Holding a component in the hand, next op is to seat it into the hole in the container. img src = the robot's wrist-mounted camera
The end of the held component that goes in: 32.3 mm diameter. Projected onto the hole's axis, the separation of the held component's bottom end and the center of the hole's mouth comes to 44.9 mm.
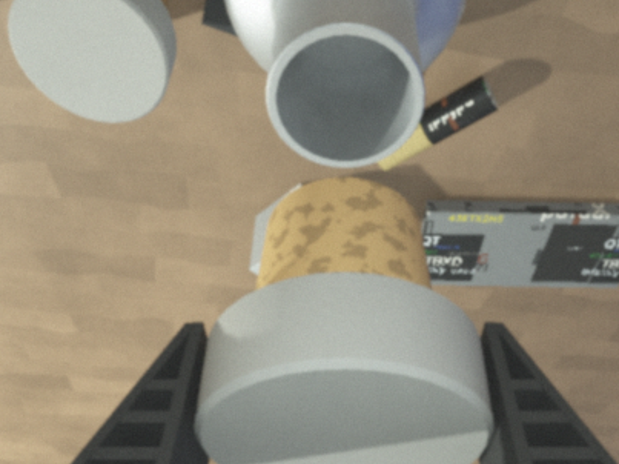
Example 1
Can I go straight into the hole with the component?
Yes. It's lined up and straight, so push it straight in.
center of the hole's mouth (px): (345, 104)
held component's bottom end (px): (343, 239)
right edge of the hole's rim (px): (415, 103)
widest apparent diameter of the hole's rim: 139 px
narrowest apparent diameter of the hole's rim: 126 px
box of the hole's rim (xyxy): [276, 34, 415, 161]
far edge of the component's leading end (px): (344, 289)
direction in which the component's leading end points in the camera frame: [0.00, -0.81, 0.58]
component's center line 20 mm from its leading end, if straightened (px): (343, 320)
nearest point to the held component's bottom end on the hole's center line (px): (346, 238)
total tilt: 0°
